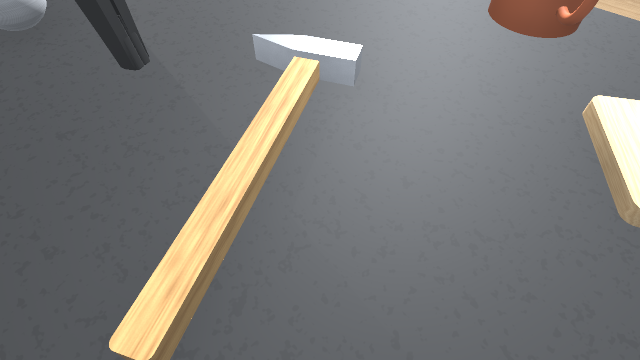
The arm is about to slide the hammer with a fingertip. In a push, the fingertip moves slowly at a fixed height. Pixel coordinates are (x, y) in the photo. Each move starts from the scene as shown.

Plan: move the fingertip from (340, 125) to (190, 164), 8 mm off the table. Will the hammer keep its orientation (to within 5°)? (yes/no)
no

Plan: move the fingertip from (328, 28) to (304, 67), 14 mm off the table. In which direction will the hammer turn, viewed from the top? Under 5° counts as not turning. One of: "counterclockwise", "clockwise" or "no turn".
no turn

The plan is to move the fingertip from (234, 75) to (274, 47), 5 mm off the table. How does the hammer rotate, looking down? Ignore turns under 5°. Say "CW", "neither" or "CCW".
CW

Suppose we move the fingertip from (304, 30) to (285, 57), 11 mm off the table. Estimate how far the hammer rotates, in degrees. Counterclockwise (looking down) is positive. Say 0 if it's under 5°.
18

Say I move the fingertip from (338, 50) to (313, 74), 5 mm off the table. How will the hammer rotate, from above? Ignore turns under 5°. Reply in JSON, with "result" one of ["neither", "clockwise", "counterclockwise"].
{"result": "neither"}

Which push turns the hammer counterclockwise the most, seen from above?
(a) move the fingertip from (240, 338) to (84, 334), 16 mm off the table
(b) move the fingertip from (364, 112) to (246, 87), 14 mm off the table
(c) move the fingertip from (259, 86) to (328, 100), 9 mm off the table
(c)
